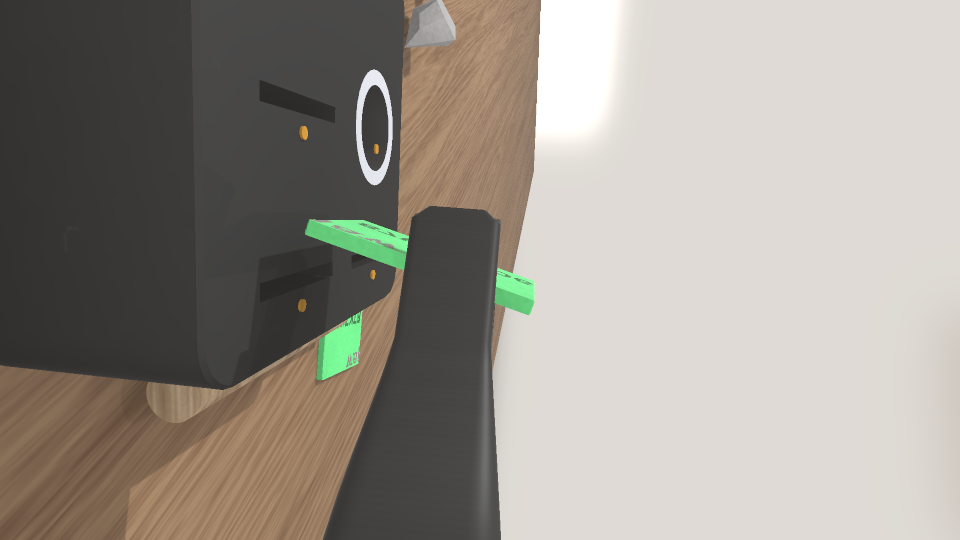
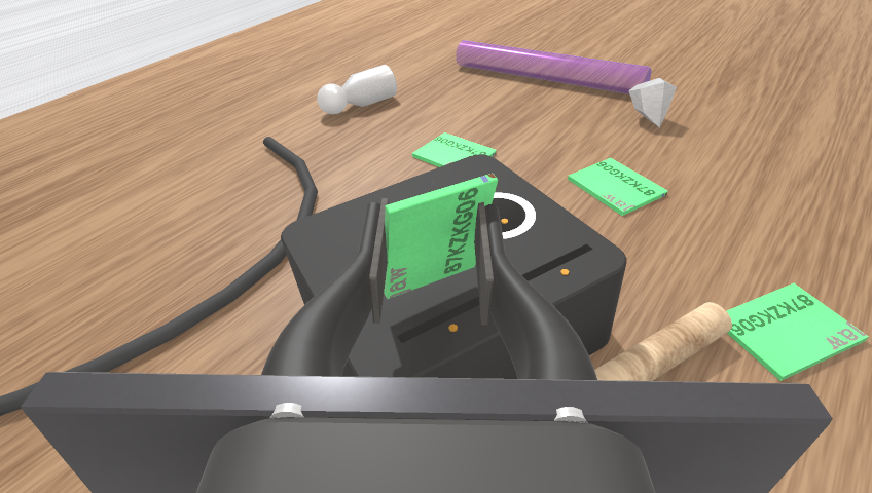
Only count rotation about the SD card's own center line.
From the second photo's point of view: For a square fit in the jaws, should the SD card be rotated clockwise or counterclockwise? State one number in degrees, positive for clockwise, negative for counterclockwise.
+26.9
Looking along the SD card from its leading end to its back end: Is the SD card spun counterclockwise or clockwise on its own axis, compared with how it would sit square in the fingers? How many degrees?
26.9° clockwise
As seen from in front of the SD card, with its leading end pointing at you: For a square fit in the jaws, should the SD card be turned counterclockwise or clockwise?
counterclockwise
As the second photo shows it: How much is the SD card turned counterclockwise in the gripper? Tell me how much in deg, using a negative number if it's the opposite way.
+26.9
